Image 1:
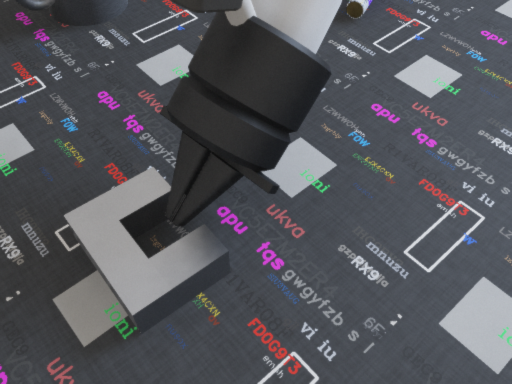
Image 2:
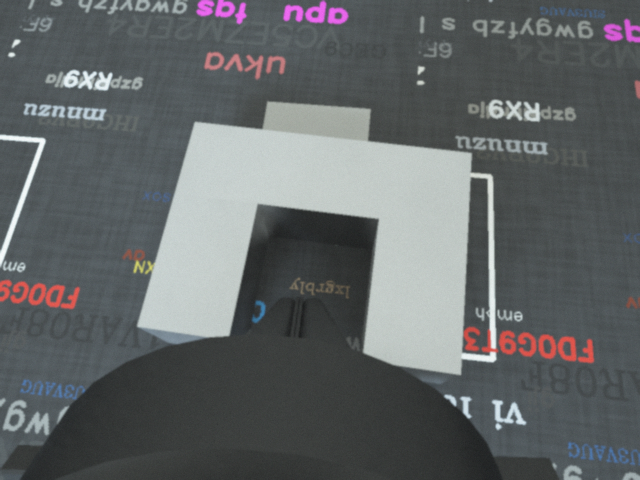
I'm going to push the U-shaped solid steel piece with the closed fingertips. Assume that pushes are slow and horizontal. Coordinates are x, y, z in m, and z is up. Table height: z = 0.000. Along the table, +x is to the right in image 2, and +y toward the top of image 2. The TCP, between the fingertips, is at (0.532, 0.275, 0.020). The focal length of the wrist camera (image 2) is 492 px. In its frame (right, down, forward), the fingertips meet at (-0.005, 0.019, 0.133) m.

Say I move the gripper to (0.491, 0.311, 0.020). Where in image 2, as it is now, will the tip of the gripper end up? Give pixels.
(166, 191)

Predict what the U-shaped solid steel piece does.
It slides, and turns clockwise by about 40° (seen from above).
